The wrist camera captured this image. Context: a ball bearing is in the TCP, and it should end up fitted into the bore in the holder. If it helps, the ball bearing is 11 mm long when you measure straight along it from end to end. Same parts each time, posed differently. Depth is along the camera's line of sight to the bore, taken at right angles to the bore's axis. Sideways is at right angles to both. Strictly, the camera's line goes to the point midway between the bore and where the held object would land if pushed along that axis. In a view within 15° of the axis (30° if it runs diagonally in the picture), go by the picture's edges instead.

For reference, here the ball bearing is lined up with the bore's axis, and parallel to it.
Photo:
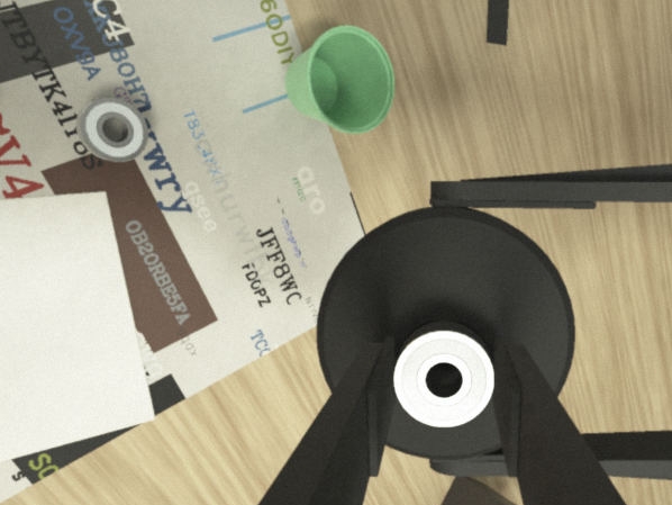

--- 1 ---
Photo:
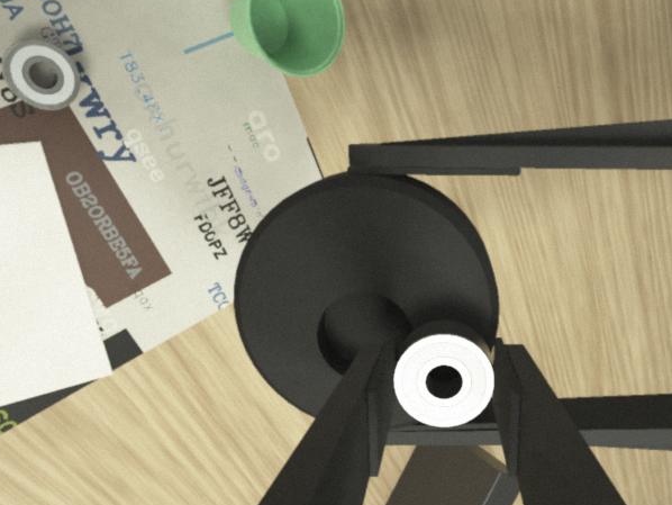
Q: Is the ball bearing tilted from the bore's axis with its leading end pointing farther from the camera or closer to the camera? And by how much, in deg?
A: 0°

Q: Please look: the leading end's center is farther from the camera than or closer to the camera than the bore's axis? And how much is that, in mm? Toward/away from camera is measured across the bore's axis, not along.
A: Farther, 3 mm

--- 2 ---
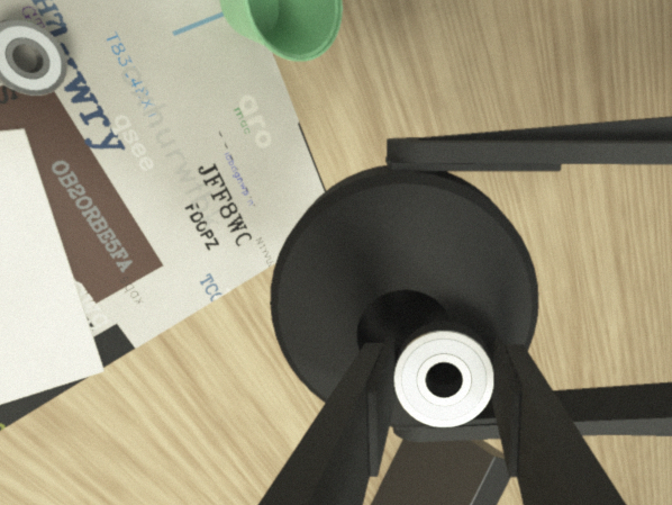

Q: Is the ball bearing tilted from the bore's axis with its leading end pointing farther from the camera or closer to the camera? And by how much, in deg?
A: Farther, 8°

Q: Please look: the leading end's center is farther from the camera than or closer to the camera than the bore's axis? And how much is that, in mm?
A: Farther, 9 mm

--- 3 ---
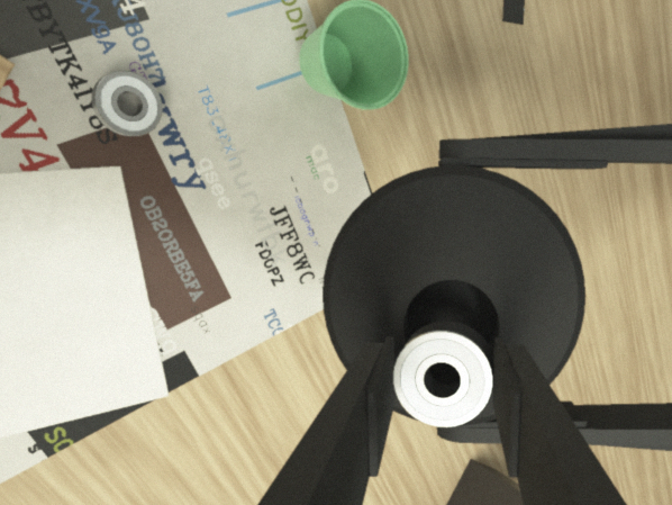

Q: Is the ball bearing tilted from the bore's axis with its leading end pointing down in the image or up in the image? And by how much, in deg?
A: 0°

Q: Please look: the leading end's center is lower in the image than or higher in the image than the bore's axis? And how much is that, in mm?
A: Lower, 10 mm

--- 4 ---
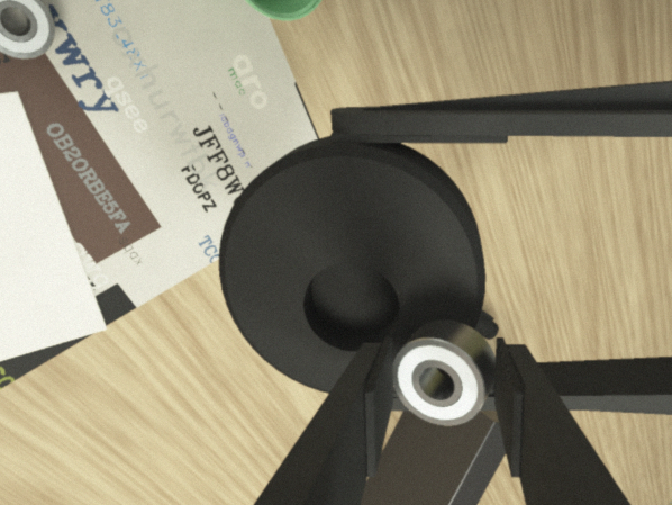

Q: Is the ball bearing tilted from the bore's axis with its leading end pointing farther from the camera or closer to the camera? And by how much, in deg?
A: Closer, 6°

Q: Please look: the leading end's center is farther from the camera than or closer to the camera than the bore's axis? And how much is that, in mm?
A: Farther, 8 mm

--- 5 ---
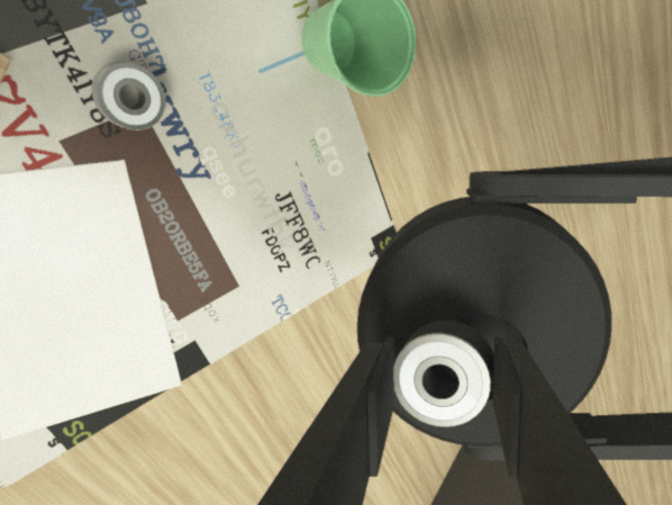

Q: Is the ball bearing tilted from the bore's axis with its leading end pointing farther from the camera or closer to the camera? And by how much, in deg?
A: Farther, 1°

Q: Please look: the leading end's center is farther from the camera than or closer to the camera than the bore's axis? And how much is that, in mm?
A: Closer, 1 mm

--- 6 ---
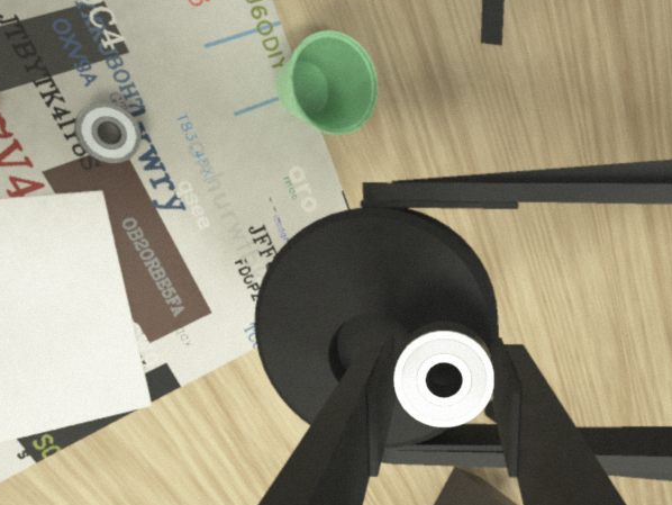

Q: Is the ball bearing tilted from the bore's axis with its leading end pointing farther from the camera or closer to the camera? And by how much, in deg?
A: Farther, 2°

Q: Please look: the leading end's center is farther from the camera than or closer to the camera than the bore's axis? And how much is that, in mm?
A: Closer, 9 mm

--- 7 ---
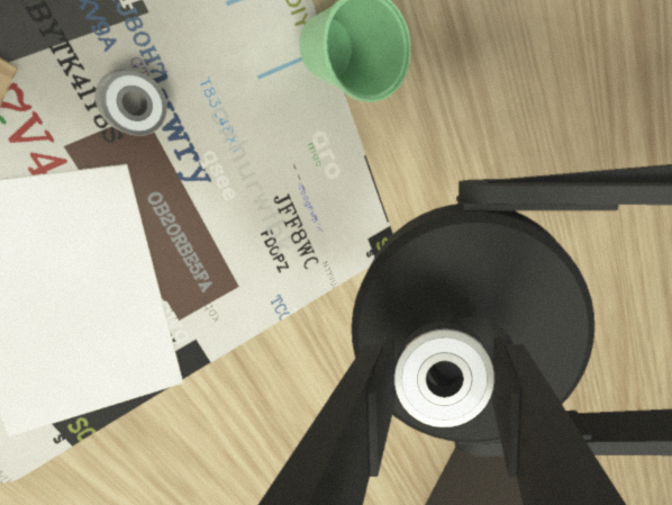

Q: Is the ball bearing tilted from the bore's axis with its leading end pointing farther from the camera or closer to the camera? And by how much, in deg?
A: Farther, 9°

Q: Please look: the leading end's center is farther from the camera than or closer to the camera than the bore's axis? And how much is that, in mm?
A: Closer, 3 mm
